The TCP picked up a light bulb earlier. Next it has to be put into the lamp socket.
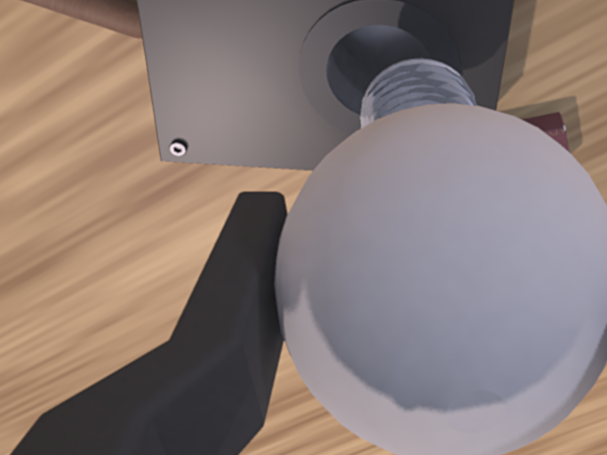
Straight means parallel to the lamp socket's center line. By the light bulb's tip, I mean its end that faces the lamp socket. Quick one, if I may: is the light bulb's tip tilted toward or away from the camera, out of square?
Away

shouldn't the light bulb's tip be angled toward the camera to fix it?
yes

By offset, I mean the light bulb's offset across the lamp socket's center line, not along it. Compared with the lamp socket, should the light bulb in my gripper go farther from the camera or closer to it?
It should go farther from the camera.

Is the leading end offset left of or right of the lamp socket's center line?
right

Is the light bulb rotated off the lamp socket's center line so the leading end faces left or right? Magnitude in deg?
left, 5°
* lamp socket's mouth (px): x=380, y=74
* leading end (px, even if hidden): x=417, y=108
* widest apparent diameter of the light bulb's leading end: 104 px
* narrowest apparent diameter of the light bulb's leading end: 93 px
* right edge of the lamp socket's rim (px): x=433, y=77
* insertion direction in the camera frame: [-0.02, -0.54, 0.84]
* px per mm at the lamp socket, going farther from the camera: 3.6
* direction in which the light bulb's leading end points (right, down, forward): [-0.12, -0.44, 0.89]
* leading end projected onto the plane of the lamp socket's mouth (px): x=418, y=73
